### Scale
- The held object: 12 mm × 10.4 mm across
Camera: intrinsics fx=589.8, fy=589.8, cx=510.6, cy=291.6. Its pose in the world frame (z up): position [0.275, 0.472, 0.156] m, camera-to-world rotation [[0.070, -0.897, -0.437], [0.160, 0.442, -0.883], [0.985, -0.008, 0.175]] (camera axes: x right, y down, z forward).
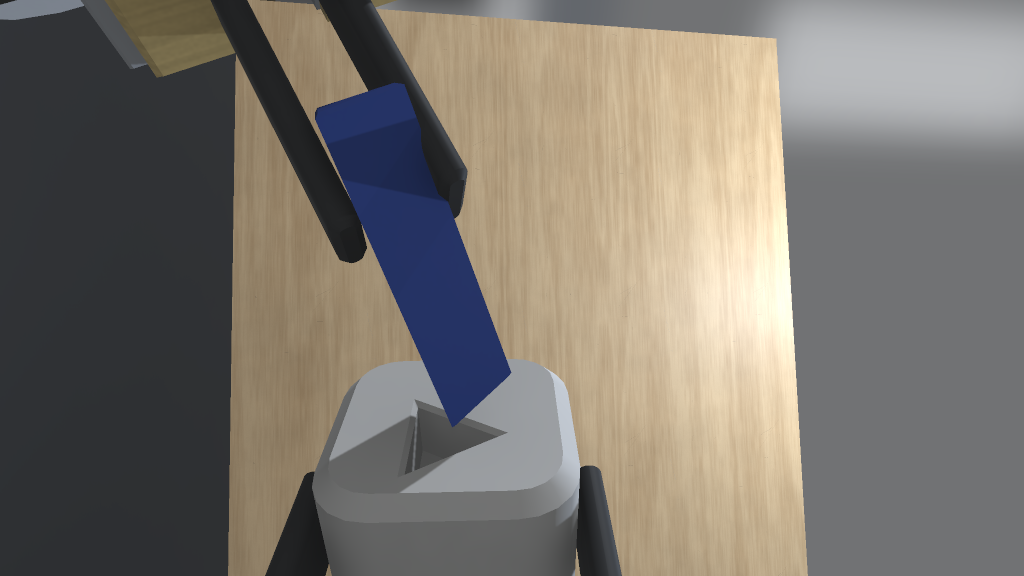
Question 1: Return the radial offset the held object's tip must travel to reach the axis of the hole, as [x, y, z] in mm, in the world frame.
[-0.4, 2.8, -4.1]
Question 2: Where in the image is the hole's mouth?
x=440, y=434
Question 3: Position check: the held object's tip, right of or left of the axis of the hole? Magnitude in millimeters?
4.1 mm right
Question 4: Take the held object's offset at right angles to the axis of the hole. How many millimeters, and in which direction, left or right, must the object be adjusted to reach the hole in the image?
4.1 mm, left
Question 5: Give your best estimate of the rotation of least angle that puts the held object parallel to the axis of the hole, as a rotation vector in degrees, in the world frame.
[0, -16, 3]
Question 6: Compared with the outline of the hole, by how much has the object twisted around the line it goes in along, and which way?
Anticlockwise, 18°.
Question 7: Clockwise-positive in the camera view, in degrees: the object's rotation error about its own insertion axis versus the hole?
-18°
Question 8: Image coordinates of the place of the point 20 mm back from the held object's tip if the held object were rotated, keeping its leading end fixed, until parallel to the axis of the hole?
x=459, y=264
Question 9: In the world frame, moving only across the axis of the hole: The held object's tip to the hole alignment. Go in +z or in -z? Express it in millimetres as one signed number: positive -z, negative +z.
4.1
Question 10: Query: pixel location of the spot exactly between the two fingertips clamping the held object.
x=405, y=223
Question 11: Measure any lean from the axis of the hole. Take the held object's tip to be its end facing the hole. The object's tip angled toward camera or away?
toward
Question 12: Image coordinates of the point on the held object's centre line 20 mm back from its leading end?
x=414, y=270
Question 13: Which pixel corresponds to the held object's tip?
x=467, y=396
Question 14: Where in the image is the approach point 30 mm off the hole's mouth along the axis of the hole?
x=421, y=226
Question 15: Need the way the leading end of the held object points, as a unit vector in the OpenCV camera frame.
[0.30, 0.86, 0.42]
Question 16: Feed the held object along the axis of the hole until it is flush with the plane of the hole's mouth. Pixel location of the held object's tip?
x=468, y=417
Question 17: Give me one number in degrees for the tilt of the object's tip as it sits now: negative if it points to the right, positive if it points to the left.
-16°
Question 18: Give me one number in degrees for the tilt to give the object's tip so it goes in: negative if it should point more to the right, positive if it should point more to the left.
+16°
